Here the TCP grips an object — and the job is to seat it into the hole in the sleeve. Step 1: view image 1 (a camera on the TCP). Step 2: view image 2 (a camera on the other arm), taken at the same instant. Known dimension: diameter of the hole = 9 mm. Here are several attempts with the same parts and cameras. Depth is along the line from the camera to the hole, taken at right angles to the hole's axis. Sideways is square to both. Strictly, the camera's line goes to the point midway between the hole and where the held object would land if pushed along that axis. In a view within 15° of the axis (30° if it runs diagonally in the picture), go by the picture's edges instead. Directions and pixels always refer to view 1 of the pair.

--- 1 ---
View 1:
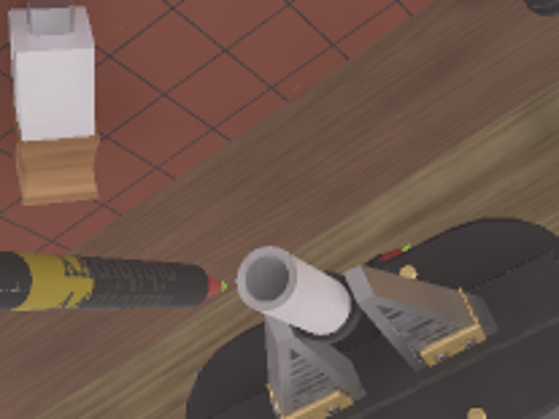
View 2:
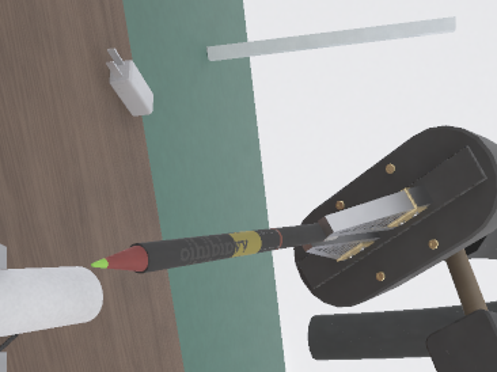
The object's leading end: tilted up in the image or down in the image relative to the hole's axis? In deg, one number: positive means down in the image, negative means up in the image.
-9
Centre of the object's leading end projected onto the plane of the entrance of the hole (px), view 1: (237, 291)

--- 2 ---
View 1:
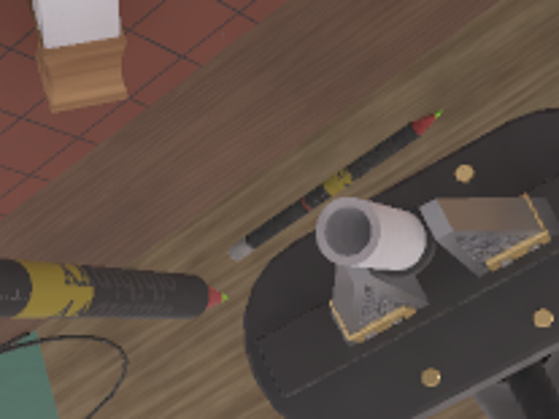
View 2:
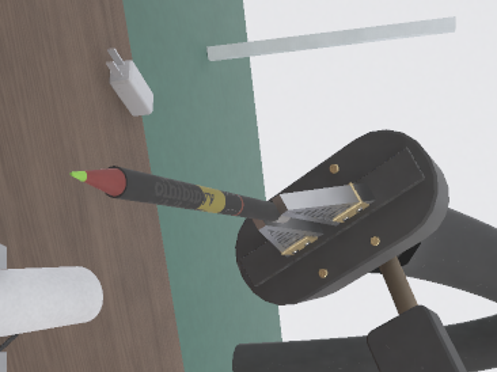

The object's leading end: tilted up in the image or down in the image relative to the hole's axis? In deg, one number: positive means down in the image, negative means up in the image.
1
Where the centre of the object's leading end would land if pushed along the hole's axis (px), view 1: (229, 297)

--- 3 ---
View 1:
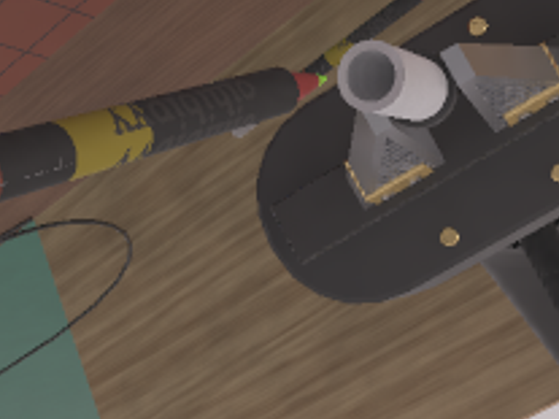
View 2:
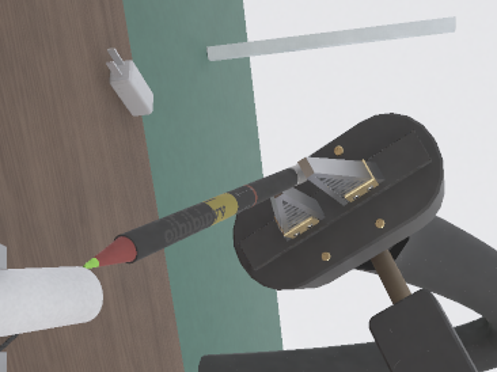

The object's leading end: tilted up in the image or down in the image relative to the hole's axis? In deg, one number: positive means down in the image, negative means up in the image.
-15
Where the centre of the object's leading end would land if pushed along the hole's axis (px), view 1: (335, 80)
